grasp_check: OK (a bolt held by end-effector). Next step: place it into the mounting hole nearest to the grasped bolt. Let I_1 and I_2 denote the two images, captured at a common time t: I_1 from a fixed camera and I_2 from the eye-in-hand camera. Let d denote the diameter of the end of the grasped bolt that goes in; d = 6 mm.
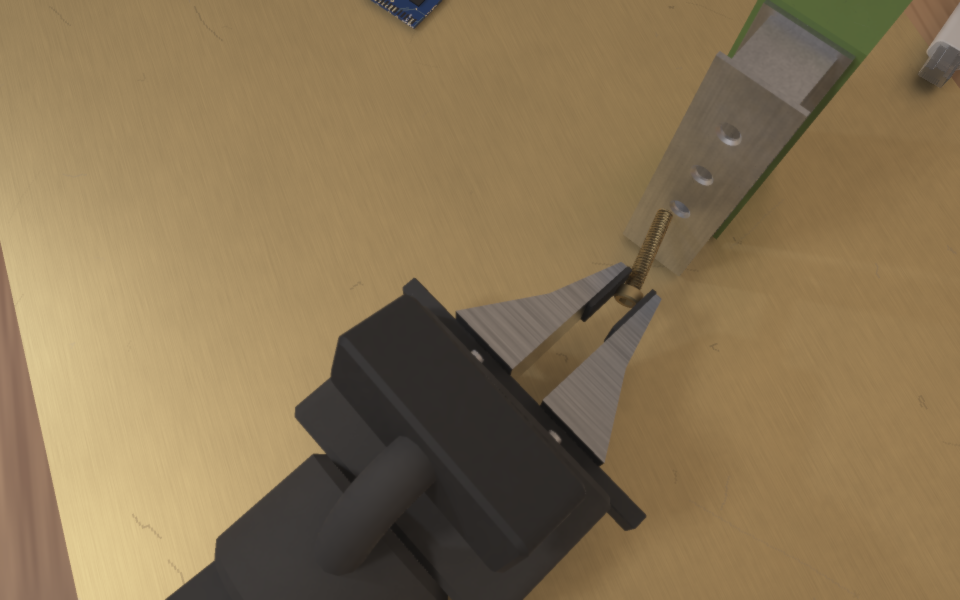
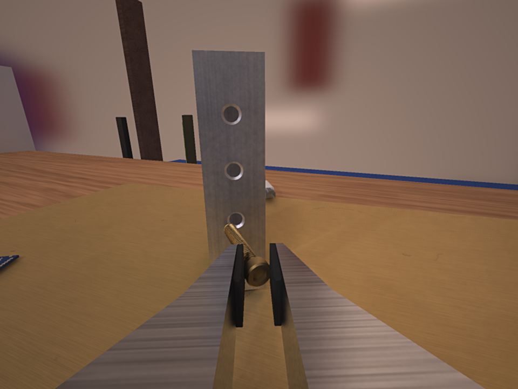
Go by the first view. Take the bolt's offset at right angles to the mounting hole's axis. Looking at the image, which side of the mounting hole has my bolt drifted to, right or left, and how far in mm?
Left, 3 mm
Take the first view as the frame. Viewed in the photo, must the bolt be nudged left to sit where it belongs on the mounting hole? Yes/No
No
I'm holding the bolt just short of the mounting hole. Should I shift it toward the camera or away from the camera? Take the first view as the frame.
I should shift it toward the camera.
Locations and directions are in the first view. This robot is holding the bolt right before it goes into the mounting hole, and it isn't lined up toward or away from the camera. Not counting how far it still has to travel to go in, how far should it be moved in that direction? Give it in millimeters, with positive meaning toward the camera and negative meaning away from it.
+3 mm
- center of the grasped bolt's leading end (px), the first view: (665, 212)
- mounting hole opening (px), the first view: (679, 209)
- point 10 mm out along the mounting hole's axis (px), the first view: (663, 228)
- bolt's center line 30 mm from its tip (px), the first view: (634, 283)
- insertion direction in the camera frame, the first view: [0.65, -0.71, 0.28]
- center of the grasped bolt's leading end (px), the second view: (229, 228)
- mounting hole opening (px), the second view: (236, 220)
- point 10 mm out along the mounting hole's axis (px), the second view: (236, 229)
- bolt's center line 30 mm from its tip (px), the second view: (251, 263)
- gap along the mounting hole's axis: 3 mm
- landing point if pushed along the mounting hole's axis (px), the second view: (229, 226)
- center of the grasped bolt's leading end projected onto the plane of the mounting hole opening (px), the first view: (669, 207)
